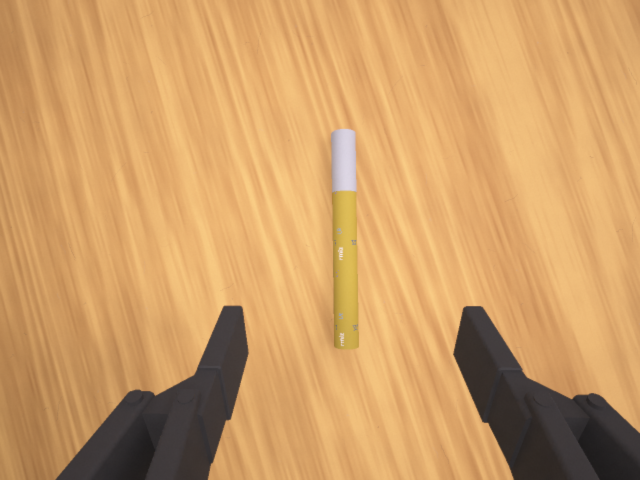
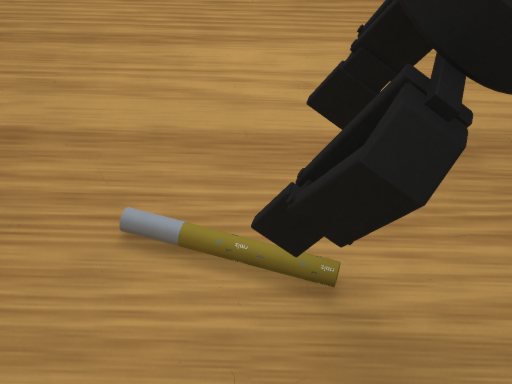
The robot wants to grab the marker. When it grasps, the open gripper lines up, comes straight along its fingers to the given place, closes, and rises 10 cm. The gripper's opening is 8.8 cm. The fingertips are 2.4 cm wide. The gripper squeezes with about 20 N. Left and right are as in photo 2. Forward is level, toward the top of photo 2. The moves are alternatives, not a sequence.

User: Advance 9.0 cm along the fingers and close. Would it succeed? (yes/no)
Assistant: yes

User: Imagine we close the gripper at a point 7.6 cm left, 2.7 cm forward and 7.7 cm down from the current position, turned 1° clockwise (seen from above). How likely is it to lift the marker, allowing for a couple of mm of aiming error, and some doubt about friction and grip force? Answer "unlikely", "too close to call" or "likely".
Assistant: likely

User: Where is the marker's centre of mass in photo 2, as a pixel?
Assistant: (227, 245)

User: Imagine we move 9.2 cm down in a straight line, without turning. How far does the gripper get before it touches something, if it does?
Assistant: About 8.4 cm

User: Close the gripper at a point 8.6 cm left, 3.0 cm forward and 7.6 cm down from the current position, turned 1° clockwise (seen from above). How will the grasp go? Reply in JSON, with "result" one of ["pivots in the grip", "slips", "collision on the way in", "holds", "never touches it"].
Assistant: {"result": "holds"}

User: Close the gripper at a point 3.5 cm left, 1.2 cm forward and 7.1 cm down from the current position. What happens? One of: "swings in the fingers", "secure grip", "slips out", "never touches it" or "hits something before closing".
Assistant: slips out
